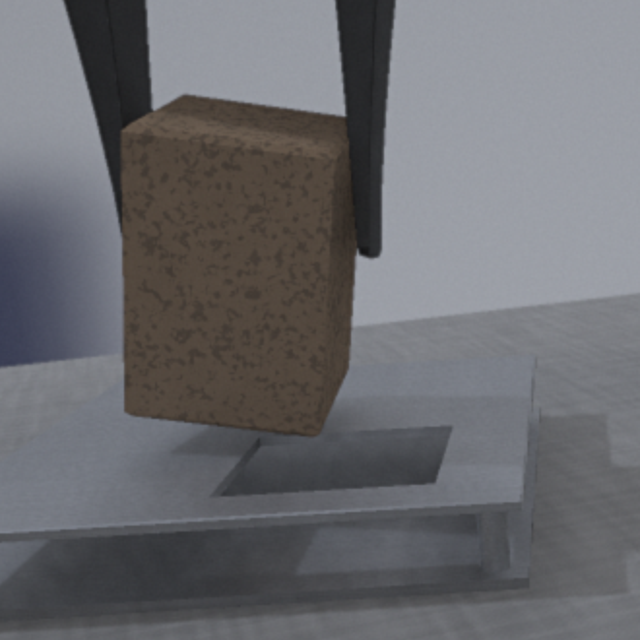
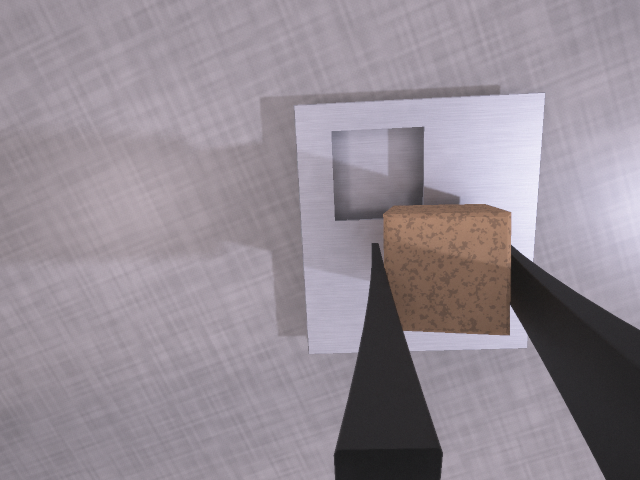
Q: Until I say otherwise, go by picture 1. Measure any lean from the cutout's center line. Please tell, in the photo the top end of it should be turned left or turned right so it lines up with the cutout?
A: left
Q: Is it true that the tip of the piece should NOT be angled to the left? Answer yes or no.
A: yes
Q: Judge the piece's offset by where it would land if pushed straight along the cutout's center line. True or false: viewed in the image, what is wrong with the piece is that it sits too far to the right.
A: False
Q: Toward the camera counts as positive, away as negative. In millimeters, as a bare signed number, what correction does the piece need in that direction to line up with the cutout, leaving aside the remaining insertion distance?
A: 35.3
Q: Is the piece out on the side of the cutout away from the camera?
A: Yes
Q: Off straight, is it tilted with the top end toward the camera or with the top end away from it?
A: Top toward
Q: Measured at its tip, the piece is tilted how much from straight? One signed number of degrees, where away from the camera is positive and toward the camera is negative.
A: +10.3°
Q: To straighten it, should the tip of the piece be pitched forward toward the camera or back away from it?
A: The tip should be pitched forward toward the camera.
